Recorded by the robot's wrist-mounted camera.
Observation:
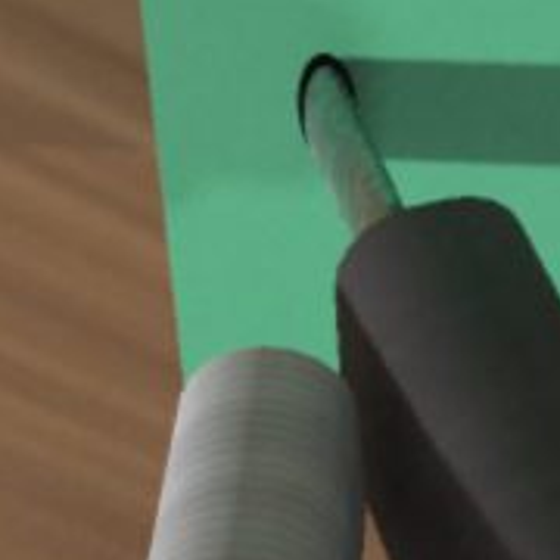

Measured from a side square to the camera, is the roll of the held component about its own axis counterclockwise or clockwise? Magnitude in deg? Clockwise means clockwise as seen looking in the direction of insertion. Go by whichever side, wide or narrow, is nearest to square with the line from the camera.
17° clockwise

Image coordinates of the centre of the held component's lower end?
(326, 114)

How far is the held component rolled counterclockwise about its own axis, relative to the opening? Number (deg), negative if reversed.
0

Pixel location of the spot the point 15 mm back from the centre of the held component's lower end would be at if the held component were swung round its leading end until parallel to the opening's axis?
(299, 358)

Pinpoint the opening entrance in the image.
(327, 108)

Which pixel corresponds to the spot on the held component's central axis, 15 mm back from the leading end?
(433, 345)

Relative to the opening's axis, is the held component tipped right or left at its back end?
right

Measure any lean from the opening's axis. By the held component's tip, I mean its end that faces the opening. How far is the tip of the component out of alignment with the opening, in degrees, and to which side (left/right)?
19 degrees, left

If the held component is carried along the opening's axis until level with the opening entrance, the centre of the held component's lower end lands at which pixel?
(327, 108)

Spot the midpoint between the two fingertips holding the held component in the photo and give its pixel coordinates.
(557, 431)

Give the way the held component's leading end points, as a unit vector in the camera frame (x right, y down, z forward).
[-0.34, -0.54, 0.77]

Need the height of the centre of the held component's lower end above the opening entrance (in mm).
0.5
